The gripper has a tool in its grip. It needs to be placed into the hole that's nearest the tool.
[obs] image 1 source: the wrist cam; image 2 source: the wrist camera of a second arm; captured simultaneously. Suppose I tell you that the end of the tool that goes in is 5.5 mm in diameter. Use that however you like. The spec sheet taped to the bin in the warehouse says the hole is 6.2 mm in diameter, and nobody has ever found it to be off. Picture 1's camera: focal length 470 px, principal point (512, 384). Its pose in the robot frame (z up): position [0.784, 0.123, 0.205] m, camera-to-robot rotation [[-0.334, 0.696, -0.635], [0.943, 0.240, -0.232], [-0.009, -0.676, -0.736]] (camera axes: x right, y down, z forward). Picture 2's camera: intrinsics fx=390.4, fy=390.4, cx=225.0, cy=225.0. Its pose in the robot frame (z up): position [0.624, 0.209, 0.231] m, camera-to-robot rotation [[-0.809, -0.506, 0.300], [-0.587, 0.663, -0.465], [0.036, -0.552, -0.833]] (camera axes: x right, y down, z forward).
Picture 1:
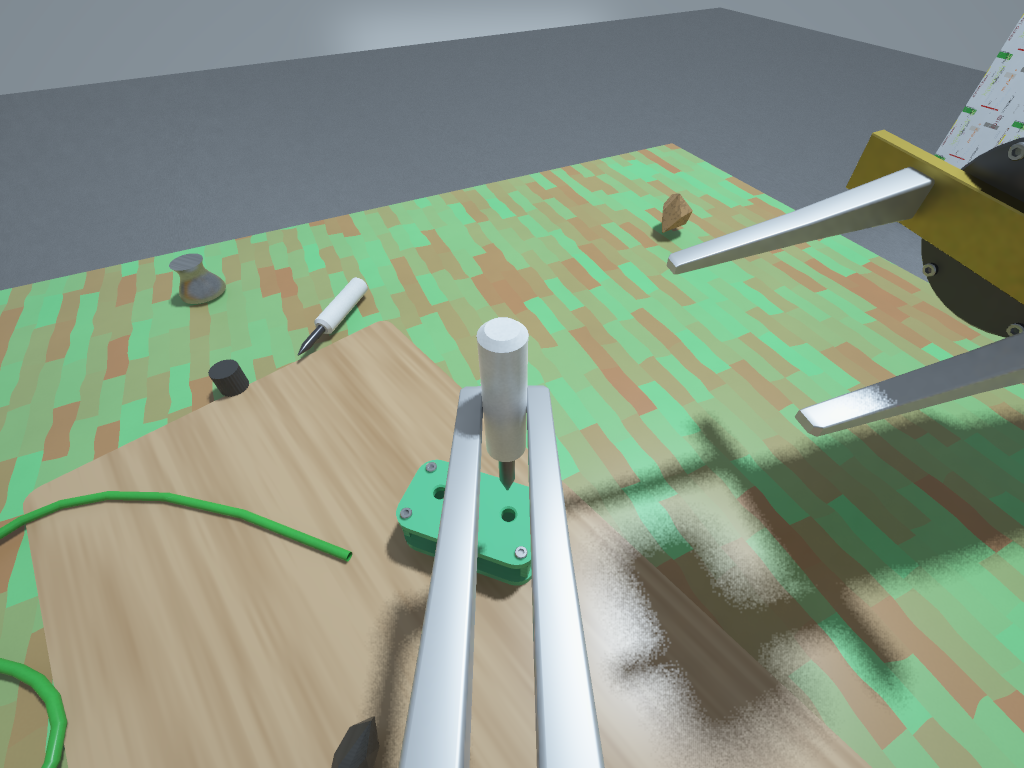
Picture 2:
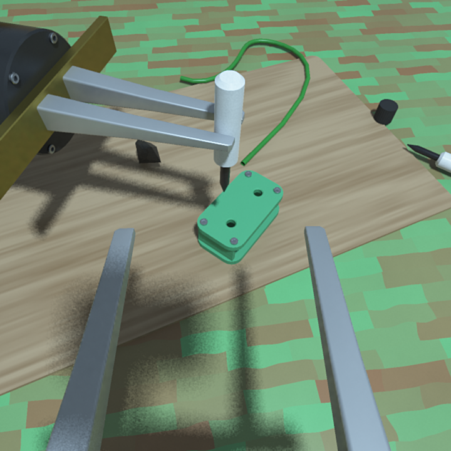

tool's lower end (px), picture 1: (507, 489)
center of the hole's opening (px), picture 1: (508, 514)
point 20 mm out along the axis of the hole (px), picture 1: (507, 490)
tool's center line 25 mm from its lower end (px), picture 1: (506, 450)
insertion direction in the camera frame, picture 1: [0.01, 0.68, 0.74]
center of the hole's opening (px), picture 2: (231, 222)
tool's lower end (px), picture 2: (224, 191)
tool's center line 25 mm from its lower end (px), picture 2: (225, 162)
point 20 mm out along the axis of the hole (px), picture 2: (232, 204)
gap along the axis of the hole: 30.3 mm
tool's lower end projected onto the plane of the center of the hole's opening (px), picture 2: (222, 220)
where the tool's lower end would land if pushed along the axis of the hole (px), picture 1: (508, 527)

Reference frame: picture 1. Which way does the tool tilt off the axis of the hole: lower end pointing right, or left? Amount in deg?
0°

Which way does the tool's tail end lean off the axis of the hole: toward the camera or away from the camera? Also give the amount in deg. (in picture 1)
0°

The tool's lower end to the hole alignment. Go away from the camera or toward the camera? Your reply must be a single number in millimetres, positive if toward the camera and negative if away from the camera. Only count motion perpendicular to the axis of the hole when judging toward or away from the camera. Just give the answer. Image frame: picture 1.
-5.7

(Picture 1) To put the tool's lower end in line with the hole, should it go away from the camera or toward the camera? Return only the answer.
away

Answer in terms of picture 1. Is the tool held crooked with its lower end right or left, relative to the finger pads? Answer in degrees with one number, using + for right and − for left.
0

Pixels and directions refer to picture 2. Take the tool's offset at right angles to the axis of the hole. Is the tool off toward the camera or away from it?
away
